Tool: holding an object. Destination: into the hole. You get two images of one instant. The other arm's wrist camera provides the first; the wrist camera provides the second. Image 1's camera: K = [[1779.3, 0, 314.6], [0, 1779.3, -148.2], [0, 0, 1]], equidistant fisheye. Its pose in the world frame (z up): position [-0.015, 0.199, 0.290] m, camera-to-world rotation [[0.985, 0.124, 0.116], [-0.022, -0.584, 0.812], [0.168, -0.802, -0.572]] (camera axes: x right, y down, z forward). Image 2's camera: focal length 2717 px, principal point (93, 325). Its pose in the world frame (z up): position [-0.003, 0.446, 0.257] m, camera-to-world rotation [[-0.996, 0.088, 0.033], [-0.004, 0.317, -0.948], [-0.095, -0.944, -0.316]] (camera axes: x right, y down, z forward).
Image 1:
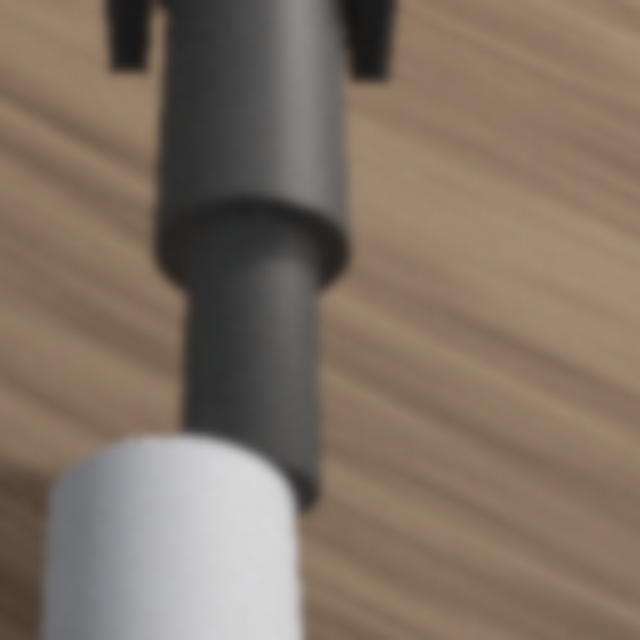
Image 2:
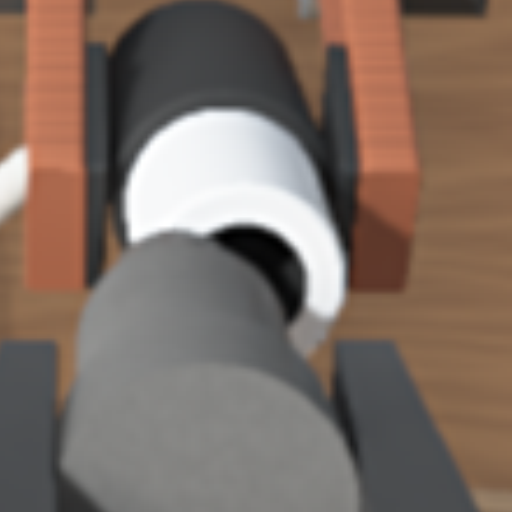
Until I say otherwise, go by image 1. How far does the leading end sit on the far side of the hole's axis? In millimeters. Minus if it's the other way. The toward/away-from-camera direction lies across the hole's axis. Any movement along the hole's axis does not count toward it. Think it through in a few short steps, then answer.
Image 1: leading end at (250, 495), hole at (170, 505)
Image 2: leading end at (173, 287), hole at (242, 285)
Let g be the gap along the axis, d the offset away from image 1's camera, and s the offset to the right in image 1
s ≈ 4.9 mm
In image 1 it looks 0.7 mm out along the axis: 0.82 g - 0.57 d + 0.02 s = 0.7
In image 2 it looks -1.0 mm out along the axis: 0.34 g + 0.9 d - 0.26 s = -1.0
Solving: g = 0.7 mm, d = 0.0 mm
Answer: 0.0
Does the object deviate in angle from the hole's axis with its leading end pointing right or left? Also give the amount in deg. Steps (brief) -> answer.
Leading end at (250, 495)
30 mm back along its center line: (252, 125)
If it were straight, that would be at (238, 163)
The difference has a component of 13.2 px right
At about 13.71 px/mm, that's 13.2 / 13.71 = 1.0 mm
Its rear end leans asin(1.0 / 30) = 2° that way, so its leading end points left
Answer: left, 2°
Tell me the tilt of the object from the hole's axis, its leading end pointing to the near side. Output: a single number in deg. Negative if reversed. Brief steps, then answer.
Leading end at (250, 495)
30 mm back along its center line: (252, 125)
If it were straight, that would be at (238, 163)
The difference has a component of 40.1 px to the near side
At about 9.93 px/mm, that's 40.1 / 9.93 = 4.0 mm
Its rear end leans asin(4.0 / 30) = 8° that way, so its leading end points to the far side
Answer: -8
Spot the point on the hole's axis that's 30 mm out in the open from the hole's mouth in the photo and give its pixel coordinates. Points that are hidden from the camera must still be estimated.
(171, 170)
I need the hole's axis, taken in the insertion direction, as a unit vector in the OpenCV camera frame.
[0.05, 0.56, -0.83]
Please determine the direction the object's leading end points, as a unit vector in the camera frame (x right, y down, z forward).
[0.02, 0.67, -0.75]
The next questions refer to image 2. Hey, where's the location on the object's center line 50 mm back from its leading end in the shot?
(201, 478)
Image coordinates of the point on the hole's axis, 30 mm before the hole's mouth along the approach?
(280, 448)
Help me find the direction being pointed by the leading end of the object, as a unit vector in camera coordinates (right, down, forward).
[0.00, -0.22, 0.98]
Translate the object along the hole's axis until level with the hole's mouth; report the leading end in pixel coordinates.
(173, 284)
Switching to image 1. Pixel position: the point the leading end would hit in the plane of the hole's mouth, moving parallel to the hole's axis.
(251, 505)
